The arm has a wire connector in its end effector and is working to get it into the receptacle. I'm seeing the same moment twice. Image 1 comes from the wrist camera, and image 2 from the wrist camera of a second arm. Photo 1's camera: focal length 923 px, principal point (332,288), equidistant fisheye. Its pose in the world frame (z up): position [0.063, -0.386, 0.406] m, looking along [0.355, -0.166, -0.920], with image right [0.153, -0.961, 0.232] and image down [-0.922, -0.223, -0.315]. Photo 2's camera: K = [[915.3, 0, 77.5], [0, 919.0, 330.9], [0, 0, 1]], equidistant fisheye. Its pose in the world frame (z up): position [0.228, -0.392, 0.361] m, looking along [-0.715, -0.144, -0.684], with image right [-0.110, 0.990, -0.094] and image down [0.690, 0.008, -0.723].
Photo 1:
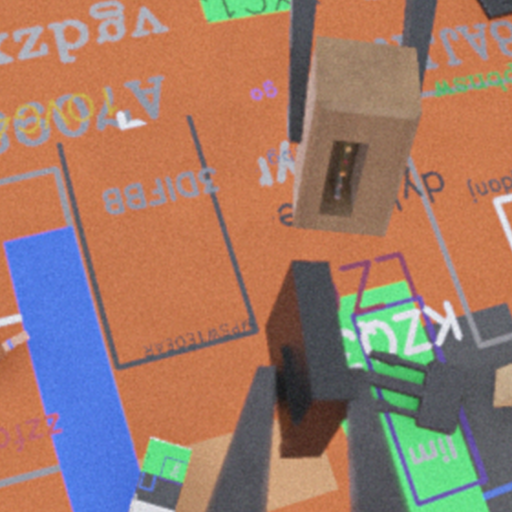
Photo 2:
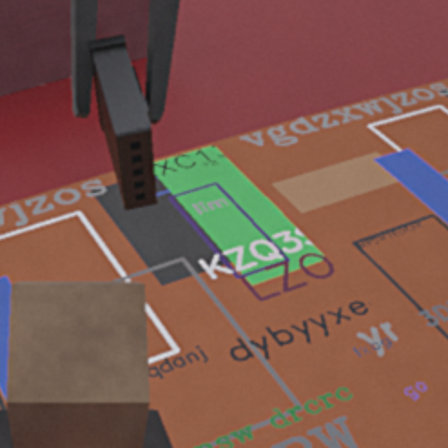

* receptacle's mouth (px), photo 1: (342,180)
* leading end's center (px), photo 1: (295,293)
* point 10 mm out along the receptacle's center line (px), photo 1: (343,225)
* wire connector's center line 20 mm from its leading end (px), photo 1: (315,418)
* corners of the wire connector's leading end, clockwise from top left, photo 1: (290,258), (329,259), (299,325), (264,325)
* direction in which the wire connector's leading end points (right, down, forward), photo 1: [-0.16, -0.84, 0.52]
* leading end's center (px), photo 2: (138,172)
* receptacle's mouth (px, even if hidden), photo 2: (89,339)
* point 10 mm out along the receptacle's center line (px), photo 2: (88,280)
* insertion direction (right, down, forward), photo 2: [0.00, 0.87, -0.49]
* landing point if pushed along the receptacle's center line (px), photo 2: (145,326)
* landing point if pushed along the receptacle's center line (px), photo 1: (299,159)
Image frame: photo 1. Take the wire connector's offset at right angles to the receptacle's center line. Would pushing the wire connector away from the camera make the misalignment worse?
No
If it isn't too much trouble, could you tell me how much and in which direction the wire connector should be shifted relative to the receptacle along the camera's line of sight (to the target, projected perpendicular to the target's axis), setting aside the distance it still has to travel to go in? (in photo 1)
4.9 mm away from the camera
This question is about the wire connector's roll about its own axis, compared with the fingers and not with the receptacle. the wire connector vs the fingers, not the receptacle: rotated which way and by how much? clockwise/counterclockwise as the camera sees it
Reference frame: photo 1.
clockwise, 14°
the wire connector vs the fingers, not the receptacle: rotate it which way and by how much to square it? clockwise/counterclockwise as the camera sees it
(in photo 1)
counterclockwise, 14°
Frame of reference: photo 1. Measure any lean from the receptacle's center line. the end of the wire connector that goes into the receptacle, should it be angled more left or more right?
right
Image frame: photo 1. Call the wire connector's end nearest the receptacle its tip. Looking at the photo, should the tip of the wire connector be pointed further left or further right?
It should be pointed further right.
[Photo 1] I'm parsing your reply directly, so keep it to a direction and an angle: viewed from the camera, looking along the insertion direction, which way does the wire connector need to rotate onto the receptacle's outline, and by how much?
counterclockwise 6°
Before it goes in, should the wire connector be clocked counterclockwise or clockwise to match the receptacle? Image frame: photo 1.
counterclockwise
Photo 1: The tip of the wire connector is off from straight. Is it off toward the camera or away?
toward
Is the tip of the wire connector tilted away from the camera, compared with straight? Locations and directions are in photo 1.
No
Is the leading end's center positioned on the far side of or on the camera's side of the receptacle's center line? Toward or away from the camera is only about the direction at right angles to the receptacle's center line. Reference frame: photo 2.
camera's side
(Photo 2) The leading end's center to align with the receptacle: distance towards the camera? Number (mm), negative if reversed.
-3.6
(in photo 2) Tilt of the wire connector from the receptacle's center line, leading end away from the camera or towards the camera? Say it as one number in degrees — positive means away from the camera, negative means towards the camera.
-3
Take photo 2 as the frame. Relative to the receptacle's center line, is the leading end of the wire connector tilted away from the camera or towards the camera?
towards
